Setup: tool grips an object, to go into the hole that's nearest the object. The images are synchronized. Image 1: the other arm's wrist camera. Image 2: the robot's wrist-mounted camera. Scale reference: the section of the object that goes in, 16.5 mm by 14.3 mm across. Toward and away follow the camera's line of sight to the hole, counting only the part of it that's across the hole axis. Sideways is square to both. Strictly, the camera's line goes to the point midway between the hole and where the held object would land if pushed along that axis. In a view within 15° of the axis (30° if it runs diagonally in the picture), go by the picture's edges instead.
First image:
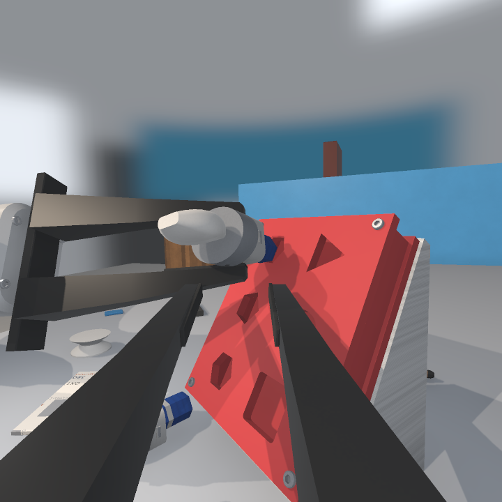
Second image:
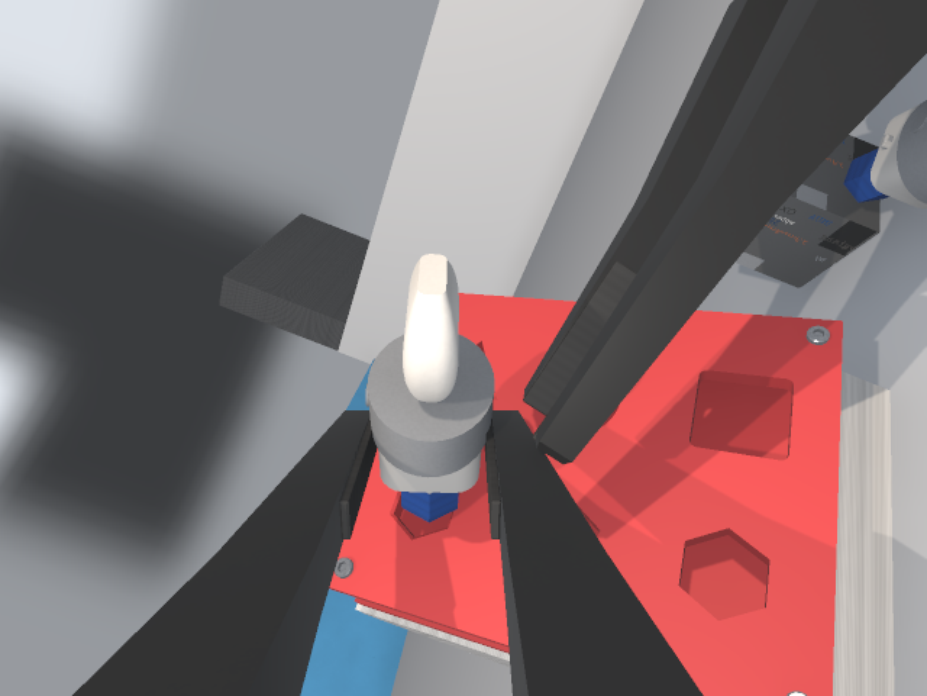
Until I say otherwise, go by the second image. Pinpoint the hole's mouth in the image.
(424, 502)
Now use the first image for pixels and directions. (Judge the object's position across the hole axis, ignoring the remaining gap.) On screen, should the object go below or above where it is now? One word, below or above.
above
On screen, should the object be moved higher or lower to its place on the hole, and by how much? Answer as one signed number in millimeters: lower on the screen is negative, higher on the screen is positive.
+2.9 mm
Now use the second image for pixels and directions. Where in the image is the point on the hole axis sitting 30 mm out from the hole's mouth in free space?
(378, 457)
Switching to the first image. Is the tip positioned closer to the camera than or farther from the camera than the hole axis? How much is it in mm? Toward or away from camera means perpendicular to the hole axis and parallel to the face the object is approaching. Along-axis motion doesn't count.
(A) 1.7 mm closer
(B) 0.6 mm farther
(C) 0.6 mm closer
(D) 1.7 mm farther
A
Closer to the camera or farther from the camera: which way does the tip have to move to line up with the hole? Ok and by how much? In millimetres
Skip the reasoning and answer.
farther, 1.7 mm
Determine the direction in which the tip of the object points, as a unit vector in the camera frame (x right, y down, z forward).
[0.58, 0.16, 0.80]
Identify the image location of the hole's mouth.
(272, 248)
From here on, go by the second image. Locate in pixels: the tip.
(430, 495)
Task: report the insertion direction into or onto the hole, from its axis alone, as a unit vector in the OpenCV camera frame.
[0.30, 0.54, 0.78]
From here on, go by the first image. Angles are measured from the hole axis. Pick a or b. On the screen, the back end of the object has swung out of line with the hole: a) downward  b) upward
a
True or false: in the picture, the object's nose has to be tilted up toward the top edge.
False
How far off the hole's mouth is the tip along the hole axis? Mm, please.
4.8 mm
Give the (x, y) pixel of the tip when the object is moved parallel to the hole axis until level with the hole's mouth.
(271, 253)
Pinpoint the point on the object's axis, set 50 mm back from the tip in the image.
(206, 232)
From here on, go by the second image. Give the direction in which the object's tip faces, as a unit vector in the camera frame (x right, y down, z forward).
[-0.04, 0.73, 0.68]
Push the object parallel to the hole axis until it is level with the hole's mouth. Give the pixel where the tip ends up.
(436, 502)
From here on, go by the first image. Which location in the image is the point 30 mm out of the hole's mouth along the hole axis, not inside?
(235, 224)
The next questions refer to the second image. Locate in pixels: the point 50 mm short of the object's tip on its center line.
(431, 359)
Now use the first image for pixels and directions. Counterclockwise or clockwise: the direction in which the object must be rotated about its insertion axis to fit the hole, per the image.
clockwise
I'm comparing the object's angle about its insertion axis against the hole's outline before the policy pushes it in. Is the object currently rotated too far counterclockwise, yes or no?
Yes.
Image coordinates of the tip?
(265, 250)
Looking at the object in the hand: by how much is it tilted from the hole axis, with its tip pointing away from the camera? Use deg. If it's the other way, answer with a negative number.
+22
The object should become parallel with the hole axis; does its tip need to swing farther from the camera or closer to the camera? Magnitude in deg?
closer, 22°
